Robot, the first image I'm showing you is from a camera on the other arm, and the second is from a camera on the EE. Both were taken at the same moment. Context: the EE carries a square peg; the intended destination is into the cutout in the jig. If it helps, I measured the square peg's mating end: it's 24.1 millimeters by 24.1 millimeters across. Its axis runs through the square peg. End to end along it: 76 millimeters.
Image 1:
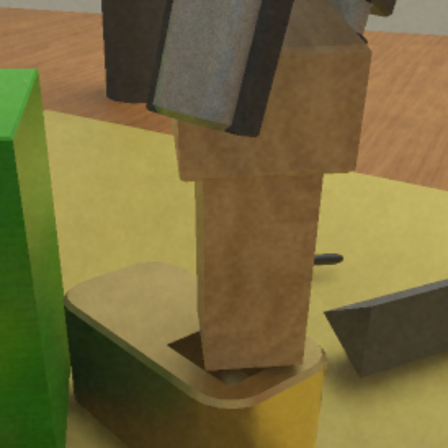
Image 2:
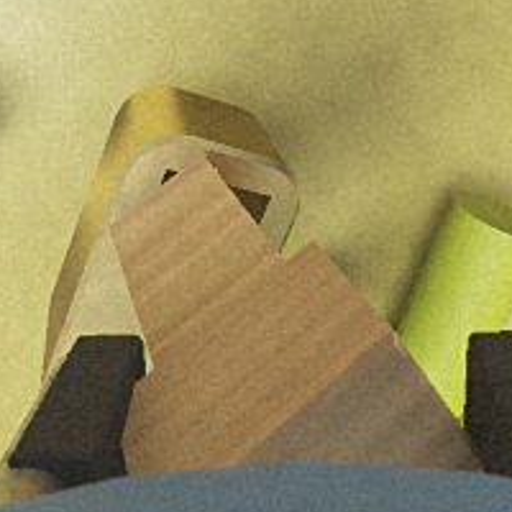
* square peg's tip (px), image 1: (247, 339)
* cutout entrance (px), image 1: (232, 348)
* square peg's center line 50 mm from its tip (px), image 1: (254, 154)
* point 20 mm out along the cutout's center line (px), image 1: (235, 278)
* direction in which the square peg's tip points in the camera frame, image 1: [0.02, 0.75, 0.66]
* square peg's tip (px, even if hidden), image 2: (187, 226)
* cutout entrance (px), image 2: (200, 231)
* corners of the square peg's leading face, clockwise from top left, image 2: (112, 225), (200, 157), (256, 228), (175, 293)
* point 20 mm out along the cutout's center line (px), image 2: (215, 283)
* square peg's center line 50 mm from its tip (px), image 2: (269, 373)
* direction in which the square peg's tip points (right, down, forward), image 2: [-0.38, -0.29, 0.88]
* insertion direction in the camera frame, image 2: [-0.26, -0.33, 0.91]
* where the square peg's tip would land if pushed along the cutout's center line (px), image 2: (186, 222)
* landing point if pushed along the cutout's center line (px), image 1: (247, 345)
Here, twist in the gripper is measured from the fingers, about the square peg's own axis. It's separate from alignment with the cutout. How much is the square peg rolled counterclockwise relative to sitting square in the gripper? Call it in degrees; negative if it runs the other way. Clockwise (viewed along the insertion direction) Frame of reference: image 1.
31
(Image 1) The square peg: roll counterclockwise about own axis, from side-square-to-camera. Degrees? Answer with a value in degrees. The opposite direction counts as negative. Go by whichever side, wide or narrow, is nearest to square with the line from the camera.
9
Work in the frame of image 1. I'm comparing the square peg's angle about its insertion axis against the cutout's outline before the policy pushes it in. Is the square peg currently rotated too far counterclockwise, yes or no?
No.
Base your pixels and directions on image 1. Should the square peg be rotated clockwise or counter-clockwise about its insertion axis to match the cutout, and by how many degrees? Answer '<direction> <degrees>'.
counter-clockwise 35
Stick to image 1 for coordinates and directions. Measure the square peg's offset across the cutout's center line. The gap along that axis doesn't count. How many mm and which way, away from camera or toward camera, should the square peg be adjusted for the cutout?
1.7 mm toward the camera.
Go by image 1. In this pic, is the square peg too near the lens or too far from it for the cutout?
Too far
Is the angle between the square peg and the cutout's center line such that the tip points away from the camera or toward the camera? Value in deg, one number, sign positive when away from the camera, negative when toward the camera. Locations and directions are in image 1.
7
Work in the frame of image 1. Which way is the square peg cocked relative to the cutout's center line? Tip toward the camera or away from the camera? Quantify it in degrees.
away, 7°
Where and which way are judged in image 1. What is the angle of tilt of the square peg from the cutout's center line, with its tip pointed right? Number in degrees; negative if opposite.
1
